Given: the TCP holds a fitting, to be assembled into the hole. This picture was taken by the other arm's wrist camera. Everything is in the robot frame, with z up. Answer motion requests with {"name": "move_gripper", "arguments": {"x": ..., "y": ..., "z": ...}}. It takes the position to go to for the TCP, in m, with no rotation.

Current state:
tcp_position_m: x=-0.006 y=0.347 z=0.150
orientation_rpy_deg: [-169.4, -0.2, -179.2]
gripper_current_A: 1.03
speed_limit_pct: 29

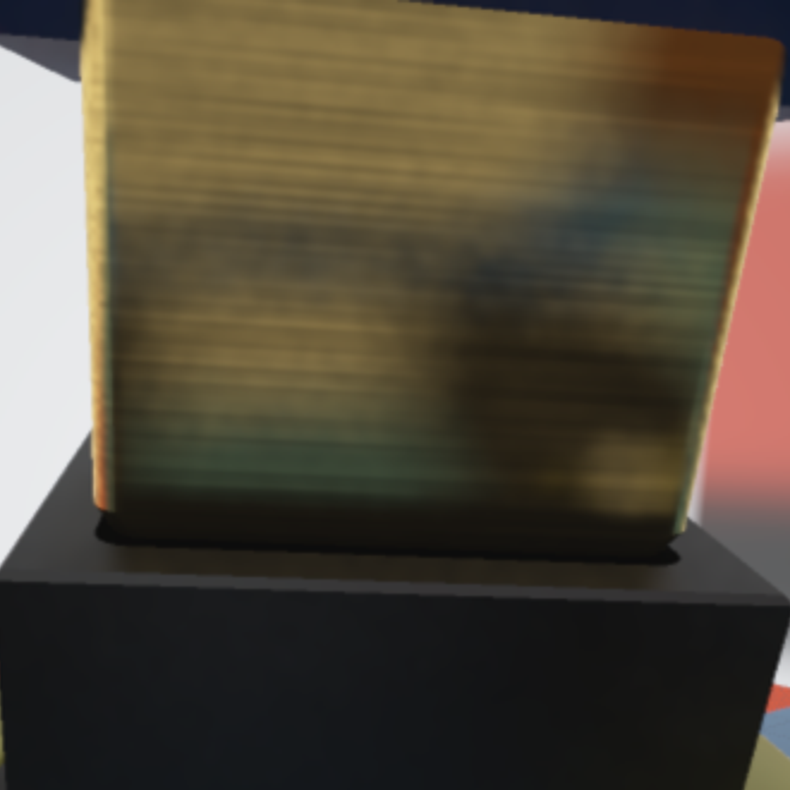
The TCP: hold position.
{"name": "move_gripper", "arguments": {"x": -0.006, "y": 0.347, "z": 0.150}}
